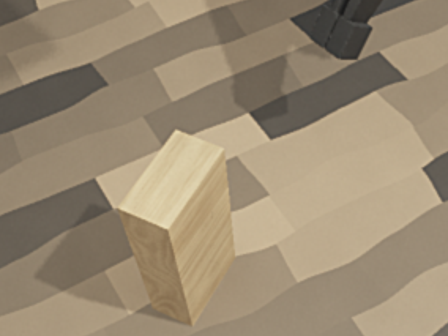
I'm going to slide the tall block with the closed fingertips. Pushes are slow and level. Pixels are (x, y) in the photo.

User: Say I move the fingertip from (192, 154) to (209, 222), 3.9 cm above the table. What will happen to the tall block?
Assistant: It slides, and turns clockwise by about 25° (seen from above).
